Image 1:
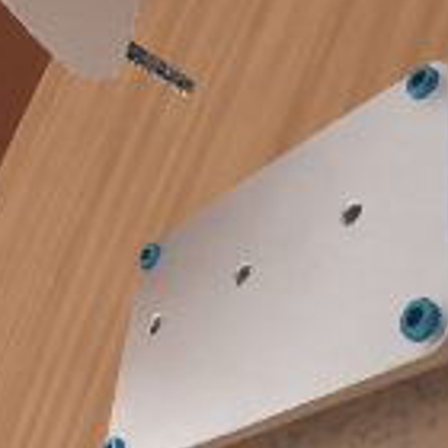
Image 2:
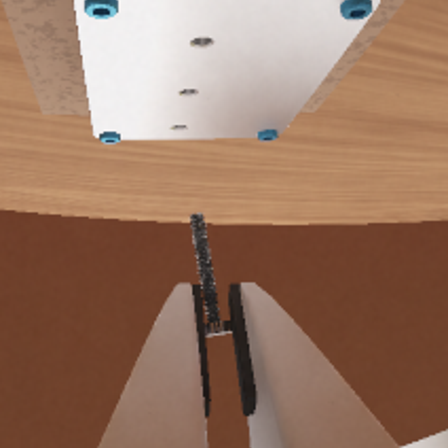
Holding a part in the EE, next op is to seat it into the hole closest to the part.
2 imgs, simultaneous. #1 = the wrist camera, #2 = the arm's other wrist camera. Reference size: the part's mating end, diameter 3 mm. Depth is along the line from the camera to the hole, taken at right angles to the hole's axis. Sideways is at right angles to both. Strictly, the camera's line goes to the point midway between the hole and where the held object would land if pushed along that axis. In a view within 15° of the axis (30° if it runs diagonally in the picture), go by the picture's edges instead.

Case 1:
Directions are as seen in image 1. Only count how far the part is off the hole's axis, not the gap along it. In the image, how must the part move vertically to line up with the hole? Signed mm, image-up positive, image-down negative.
-3 mm
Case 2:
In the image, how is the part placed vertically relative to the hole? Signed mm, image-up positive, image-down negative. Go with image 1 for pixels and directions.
+3 mm
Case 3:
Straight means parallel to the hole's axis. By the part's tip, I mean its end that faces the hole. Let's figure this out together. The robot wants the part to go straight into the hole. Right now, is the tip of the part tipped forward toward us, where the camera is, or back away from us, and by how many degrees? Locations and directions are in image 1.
Back away from us, 8 degrees.
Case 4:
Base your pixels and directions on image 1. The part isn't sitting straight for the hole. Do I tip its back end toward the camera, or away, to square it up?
Away
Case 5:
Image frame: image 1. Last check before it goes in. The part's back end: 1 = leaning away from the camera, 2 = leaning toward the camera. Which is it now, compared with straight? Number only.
2
